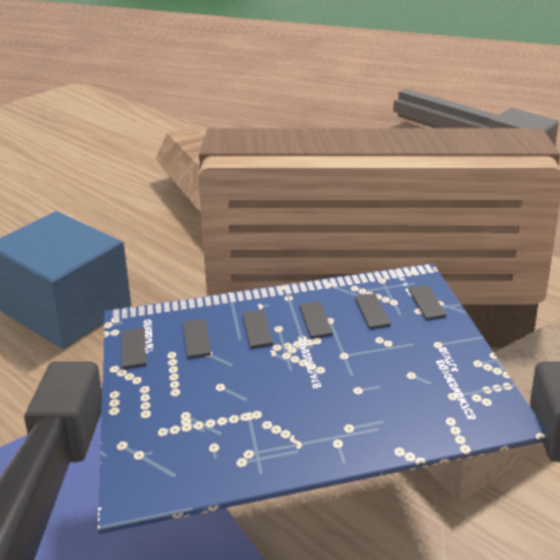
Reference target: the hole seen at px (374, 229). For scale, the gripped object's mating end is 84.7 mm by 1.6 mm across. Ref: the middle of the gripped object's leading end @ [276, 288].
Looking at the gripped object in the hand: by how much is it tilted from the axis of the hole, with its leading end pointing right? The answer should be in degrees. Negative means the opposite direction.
-14
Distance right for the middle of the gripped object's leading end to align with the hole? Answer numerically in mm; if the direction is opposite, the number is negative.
+27.1
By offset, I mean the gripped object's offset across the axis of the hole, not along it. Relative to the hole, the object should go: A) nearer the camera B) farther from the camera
B
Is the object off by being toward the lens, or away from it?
Toward the lens, 2.9 mm.
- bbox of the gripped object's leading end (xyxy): [113, 264, 425, 314]
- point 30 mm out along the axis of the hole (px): [382, 290]
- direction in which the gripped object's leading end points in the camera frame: [-0.24, -0.39, 0.89]
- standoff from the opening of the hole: 32.1 mm
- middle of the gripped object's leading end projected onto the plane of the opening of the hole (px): [282, 223]
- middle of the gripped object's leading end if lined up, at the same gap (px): [383, 295]
